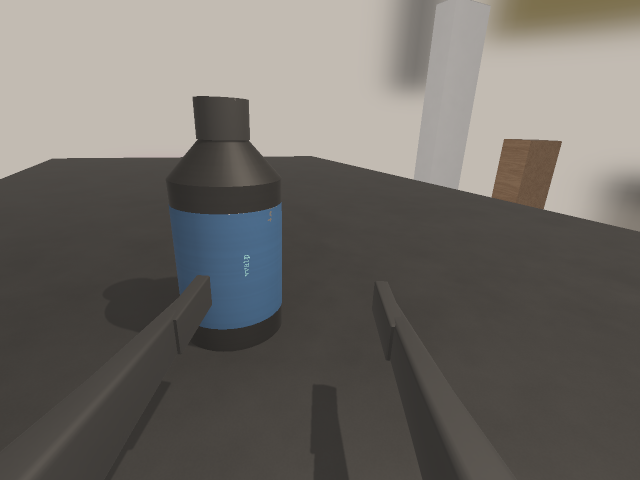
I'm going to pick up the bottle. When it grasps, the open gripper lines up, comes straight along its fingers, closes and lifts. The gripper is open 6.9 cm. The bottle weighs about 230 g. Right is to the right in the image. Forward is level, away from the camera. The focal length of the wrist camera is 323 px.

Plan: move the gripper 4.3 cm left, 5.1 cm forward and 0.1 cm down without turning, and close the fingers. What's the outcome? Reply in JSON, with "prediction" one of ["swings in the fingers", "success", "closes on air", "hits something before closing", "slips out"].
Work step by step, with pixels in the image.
Open fingertips: (164, 246) and (284, 250)
Their height above the table: 5.4 cm
Way in: clear.
The fingers overlap it by 2.2 cm from their tips.
Width at the pads: 5.7 cm
Once gripped, the pads press on it about 20° from head-on.
Weight: about 230 g
Center of mass: (230, 241)
The pads can hold that.
Answer: {"prediction": "success"}

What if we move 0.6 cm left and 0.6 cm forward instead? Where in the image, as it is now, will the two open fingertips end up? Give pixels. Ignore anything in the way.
(202, 283) and (357, 289)

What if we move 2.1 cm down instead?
(215, 332) and (368, 337)

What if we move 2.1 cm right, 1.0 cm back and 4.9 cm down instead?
(259, 399) and (412, 403)

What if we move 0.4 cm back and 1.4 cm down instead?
(210, 324) and (371, 329)

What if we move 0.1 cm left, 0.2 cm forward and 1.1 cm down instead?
(212, 310) and (367, 315)

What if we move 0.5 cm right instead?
(223, 290) and (385, 296)
